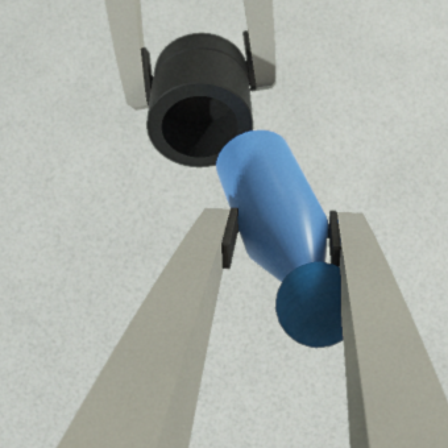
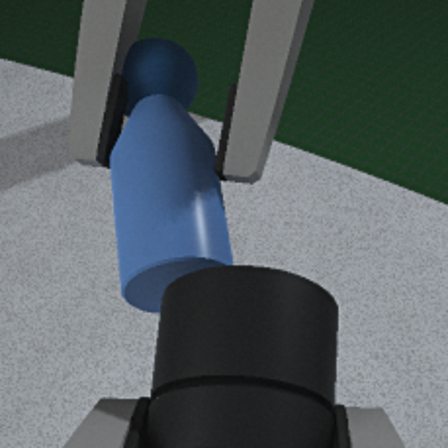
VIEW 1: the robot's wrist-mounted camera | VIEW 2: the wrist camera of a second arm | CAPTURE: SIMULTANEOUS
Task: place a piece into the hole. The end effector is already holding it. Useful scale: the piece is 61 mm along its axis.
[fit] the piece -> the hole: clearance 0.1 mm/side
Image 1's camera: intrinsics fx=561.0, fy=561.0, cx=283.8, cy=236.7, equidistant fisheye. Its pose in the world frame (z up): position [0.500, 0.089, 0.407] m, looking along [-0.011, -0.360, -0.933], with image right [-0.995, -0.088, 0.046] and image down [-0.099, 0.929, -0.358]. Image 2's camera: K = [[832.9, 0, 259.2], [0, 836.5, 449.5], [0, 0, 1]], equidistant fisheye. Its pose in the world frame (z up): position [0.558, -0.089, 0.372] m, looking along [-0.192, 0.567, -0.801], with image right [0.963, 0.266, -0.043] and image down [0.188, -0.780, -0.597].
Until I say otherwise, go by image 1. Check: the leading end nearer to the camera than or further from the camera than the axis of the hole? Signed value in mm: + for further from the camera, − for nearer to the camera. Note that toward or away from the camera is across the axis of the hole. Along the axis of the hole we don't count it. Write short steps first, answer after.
Image 1: leading end at [252, 160], hole at [199, 128]
Image 2: leading end at [178, 288], hole at [250, 305]
Let g be the gap along the axis, d the offset away from image 1's camera, and s the offset to the right in image 1
s ≈ 14.4 mm
In image 1 it looks 8.7 mm out along the axis: 0.6 g + 0.8 d - 0.06 s = 8.7
In image 2 it looks 2.1 mm out along the axis: 0.91 g - 0.42 d - 0.06 s = 2.1
Solving: g = 6.5 mm, d = 7.1 mm
Final answer: 7.1
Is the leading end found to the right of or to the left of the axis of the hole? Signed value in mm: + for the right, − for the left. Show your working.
Leading end at [252, 160], hole at [199, 128]
Gap along the axis ≈ 6.6 mm
Pushed straight in, it lands at [251, 145]
Its miss has a component of 51.0 px to the right
Scale that way ≈ 3.55 px/mm
Offset = 51.0 / 3.55 = 14.4 mm
Final answer: 14.4
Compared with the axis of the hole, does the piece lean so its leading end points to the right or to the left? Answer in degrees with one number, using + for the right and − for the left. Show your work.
Leading end at [252, 160]
50 mm back along its center line: [316, 301]
If it were straight, that would be at [267, 309]
The difference has a component of 49.4 px to the right
At about 4.55 px/mm, that's 49.4 / 4.55 = 10.9 mm
Its back end leans asin(10.9 / 50) = 13° that way, so its leading end points to the left
Final answer: -13
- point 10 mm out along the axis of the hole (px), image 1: [199, 150]
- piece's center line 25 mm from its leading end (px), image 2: [165, 178]
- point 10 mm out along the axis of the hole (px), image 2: [254, 254]
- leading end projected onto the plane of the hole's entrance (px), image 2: [175, 321]
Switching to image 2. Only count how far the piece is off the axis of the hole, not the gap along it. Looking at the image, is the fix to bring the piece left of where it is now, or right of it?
The fix is to bring it right.
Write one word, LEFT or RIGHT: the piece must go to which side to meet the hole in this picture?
RIGHT
